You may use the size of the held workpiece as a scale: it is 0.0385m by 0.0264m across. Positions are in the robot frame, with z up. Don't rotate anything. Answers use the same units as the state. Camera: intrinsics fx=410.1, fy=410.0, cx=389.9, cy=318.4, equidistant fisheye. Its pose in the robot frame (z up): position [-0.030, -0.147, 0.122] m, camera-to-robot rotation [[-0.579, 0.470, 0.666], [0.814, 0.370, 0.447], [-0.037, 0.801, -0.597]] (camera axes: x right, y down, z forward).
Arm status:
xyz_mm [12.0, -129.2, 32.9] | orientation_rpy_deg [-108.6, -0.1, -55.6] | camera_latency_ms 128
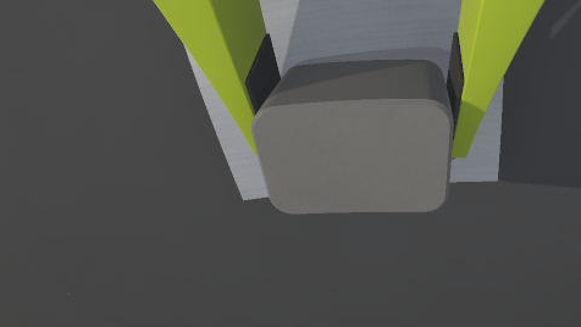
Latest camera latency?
128 ms
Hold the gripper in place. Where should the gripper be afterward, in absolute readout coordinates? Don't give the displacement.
[12.0, -129.2, 32.9]
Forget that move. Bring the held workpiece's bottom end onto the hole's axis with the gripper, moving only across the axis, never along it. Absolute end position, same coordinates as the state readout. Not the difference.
[12.2, -125.7, 32.9]
